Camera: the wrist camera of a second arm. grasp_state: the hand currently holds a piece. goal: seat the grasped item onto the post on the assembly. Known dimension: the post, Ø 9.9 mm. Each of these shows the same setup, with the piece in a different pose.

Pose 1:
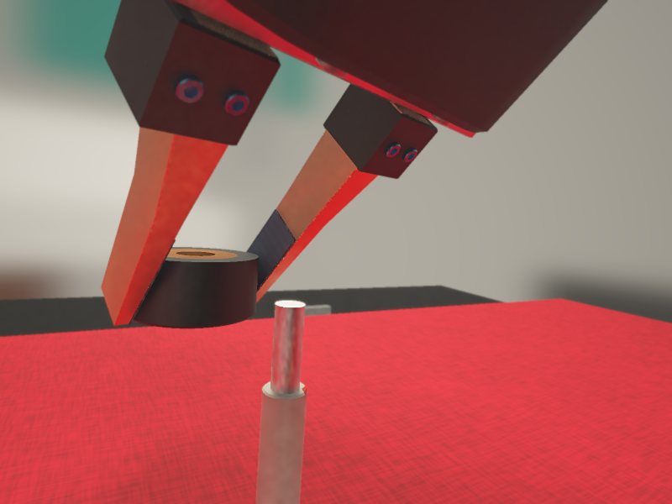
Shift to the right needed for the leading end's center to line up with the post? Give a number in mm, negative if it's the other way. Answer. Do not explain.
+29

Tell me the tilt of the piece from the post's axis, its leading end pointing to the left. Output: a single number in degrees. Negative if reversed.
0.0

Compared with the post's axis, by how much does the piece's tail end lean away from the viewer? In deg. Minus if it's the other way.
0.0
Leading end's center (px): [193, 311]
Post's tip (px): [290, 304]
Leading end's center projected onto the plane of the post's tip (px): [193, 312]
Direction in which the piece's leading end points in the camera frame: [-0.07, 0.99, 0.10]

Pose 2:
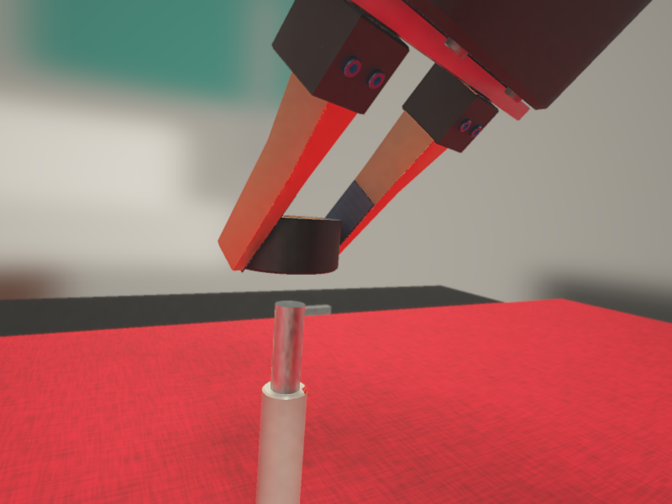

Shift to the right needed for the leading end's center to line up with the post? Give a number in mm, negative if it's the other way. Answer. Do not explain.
+2

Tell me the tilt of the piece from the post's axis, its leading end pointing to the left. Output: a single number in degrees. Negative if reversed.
-0.1

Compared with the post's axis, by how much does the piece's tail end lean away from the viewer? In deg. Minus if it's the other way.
-0.6
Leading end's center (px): [286, 266]
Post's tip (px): [290, 304]
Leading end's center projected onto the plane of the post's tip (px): [284, 301]
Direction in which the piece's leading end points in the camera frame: [-0.07, 0.99, 0.10]

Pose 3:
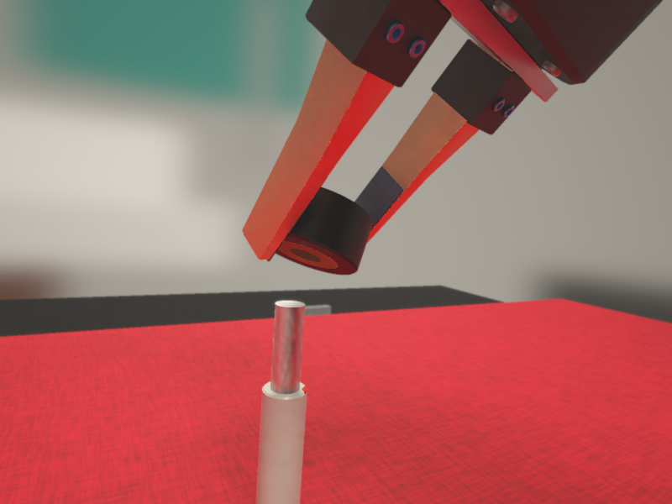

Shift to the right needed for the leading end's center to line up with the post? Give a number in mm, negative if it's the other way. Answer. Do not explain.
-4

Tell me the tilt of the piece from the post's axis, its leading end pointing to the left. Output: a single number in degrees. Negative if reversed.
+16.5

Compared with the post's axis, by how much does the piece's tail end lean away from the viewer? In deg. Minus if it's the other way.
+19.7
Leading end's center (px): [305, 255]
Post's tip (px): [290, 304]
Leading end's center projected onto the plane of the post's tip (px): [301, 307]
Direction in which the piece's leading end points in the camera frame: [-0.32, 0.91, -0.26]

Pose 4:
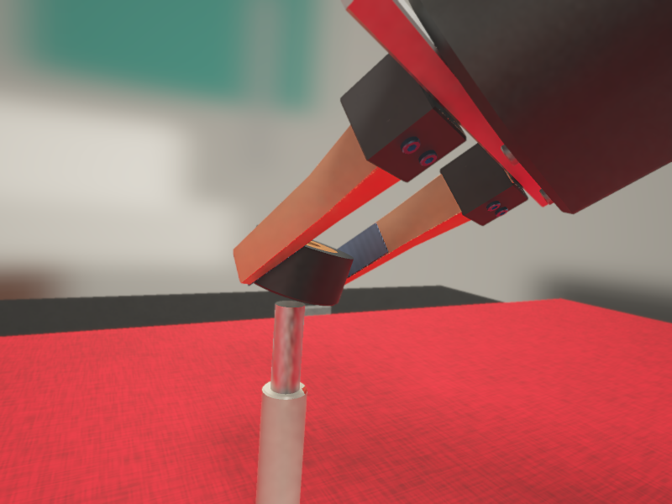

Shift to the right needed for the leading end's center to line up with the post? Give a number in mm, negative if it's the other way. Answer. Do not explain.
0

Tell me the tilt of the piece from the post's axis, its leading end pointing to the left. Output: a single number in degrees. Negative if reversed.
+15.1
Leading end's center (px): [290, 287]
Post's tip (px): [290, 304]
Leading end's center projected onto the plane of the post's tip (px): [289, 300]
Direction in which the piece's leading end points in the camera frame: [-0.33, 0.94, 0.08]

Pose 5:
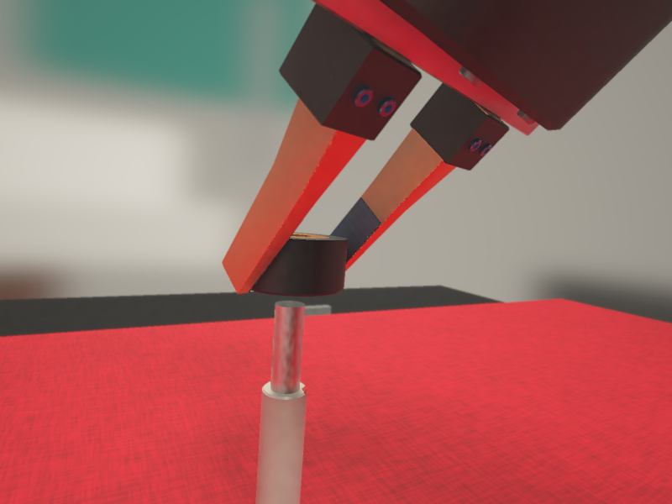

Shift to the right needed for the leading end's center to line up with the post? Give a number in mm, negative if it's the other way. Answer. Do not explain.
0

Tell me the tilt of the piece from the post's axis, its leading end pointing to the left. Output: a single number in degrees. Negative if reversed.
0.0

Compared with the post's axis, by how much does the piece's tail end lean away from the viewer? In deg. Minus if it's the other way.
0.0
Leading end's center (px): [291, 285]
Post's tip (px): [290, 304]
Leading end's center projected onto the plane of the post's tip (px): [290, 304]
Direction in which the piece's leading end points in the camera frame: [-0.07, 0.99, 0.10]

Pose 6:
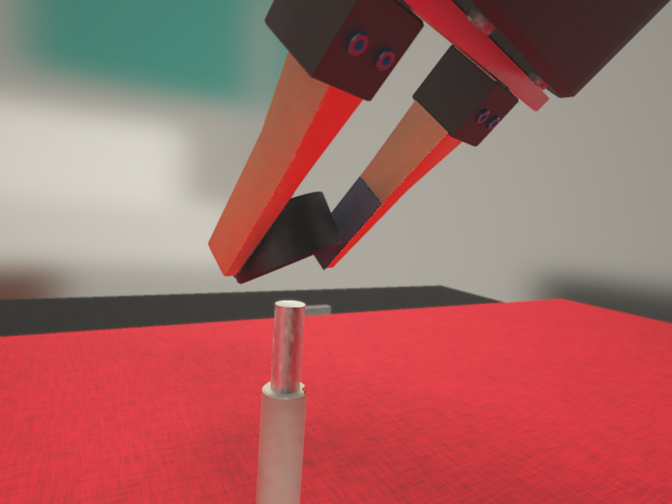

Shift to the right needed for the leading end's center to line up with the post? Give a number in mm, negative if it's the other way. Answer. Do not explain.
0

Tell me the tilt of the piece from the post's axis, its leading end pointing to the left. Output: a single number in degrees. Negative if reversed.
-25.8

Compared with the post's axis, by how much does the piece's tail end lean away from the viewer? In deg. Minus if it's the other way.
+6.9
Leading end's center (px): [291, 263]
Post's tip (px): [290, 304]
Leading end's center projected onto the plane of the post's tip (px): [288, 308]
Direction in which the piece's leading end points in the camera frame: [0.38, 0.93, 0.02]

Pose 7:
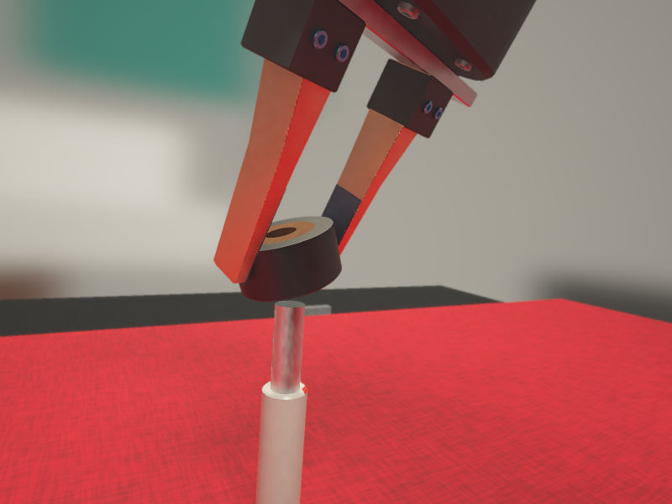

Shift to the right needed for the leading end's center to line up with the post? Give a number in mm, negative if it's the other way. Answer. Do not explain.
0

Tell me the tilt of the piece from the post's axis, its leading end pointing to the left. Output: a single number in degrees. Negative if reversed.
-16.1

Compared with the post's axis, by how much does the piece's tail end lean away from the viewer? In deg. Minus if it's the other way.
-12.2
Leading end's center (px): [292, 278]
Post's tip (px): [290, 304]
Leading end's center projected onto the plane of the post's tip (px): [290, 301]
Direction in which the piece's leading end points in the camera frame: [0.19, 0.93, 0.32]

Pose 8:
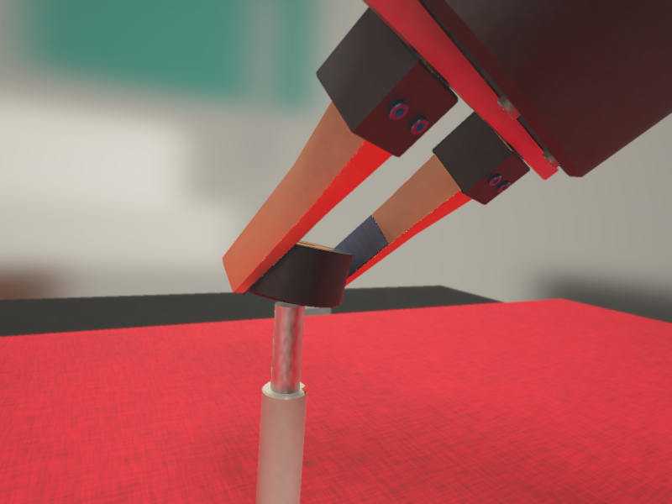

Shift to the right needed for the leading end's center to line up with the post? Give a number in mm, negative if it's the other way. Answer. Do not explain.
+1

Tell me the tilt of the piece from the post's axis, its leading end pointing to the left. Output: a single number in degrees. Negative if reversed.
+9.0

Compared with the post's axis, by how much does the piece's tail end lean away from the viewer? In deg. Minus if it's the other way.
+1.8
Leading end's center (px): [288, 293]
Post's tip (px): [290, 304]
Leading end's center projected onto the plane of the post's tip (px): [287, 306]
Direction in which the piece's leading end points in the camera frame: [-0.22, 0.97, 0.05]
